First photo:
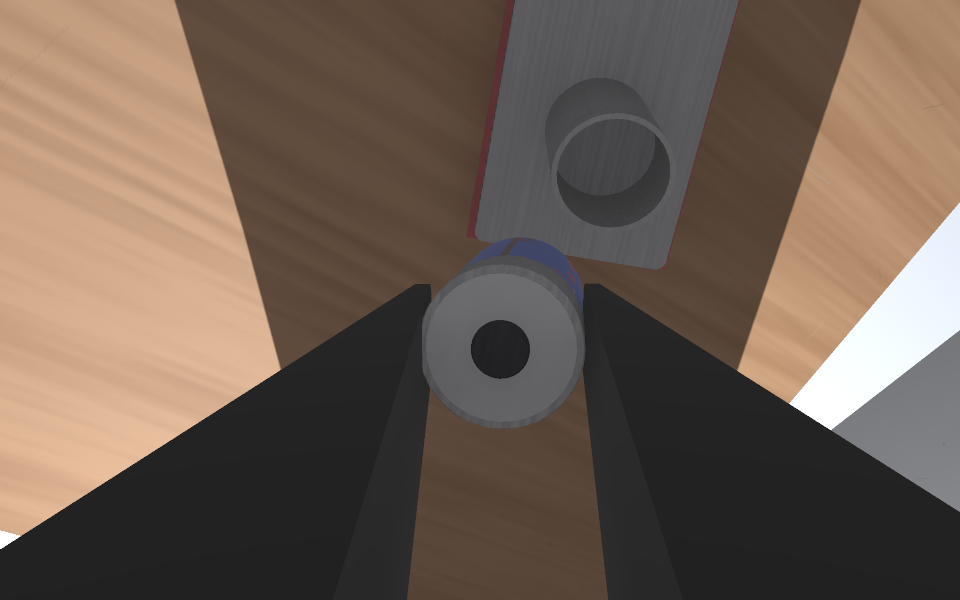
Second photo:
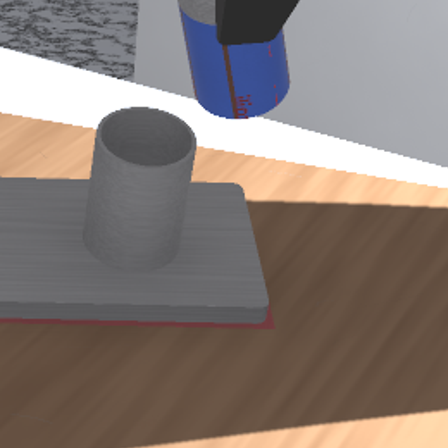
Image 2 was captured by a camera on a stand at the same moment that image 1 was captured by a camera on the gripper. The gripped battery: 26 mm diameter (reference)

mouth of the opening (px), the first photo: [613, 174]
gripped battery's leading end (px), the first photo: [520, 299]
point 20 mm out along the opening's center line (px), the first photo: [623, 202]
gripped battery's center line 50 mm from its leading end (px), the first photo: [500, 348]
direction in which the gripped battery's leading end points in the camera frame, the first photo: [0.11, -0.15, 0.98]
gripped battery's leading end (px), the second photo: [241, 85]
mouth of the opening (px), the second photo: [146, 137]
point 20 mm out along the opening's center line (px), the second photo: [154, 81]
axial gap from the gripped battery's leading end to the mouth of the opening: 33.5 mm
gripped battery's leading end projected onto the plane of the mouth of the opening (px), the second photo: [224, 180]
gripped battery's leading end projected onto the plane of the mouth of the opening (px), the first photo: [518, 239]
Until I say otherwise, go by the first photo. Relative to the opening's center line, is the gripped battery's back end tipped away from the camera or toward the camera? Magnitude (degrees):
toward, 17.2 degrees
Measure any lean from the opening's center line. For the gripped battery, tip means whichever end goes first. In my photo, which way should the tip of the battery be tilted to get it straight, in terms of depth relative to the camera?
Toward the camera
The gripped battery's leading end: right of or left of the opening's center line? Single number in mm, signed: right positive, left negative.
-24.8
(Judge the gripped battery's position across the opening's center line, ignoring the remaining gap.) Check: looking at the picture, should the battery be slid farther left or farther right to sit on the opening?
Farther right
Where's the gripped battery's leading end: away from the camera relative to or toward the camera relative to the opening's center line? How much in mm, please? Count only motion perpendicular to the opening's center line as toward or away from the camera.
away, 11.9 mm
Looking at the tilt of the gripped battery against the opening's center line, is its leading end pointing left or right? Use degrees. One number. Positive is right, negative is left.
+1.2
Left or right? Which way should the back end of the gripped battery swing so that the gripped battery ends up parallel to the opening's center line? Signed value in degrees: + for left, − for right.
-1.2
